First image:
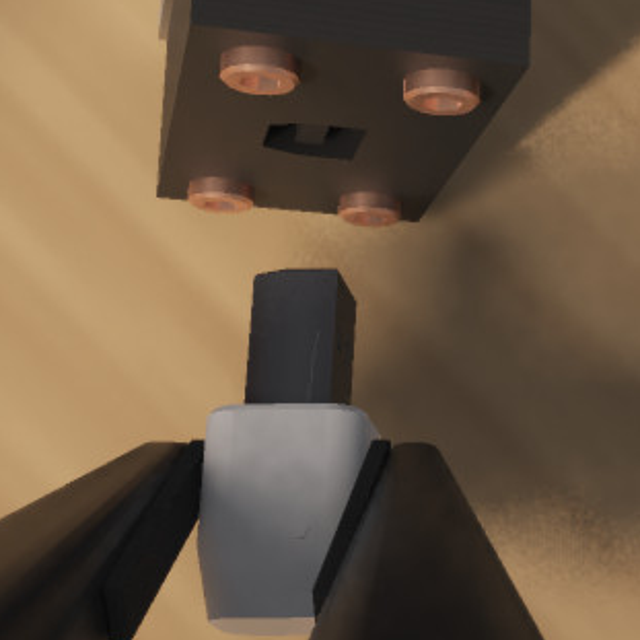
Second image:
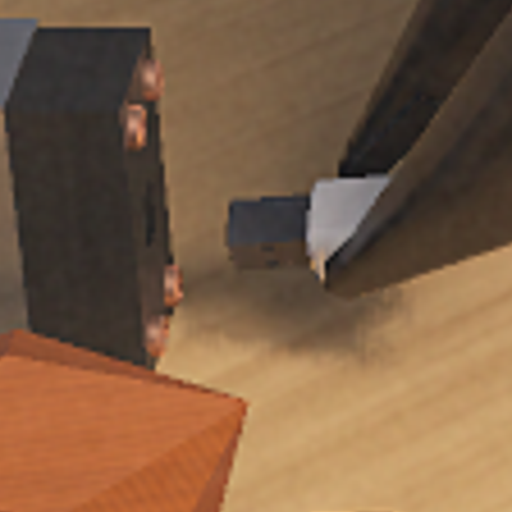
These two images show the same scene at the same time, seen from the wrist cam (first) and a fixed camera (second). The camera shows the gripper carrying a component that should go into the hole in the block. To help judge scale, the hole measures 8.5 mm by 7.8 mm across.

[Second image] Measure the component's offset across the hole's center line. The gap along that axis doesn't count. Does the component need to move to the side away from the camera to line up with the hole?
No

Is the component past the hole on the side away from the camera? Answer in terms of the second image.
Yes

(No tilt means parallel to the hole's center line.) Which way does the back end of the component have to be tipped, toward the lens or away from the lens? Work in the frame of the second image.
Away from the lens

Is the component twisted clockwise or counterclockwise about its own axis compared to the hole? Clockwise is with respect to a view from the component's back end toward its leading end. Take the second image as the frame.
Counterclockwise

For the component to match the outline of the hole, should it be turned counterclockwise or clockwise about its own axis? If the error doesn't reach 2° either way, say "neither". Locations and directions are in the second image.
Clockwise
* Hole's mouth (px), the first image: (312, 140)
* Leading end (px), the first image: (305, 284)
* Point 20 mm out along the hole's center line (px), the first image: (301, 373)
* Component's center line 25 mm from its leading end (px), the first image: (285, 575)
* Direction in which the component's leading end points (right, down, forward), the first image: [0.00, -0.95, 0.32]
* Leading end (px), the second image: (233, 238)
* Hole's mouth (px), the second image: (149, 214)
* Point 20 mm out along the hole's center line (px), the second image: (291, 215)
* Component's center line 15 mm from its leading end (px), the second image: (338, 231)
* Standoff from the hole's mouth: 11.5 mm
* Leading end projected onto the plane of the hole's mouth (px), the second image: (152, 237)
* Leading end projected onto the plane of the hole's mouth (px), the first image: (311, 155)

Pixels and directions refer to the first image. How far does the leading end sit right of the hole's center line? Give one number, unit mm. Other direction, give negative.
0.0
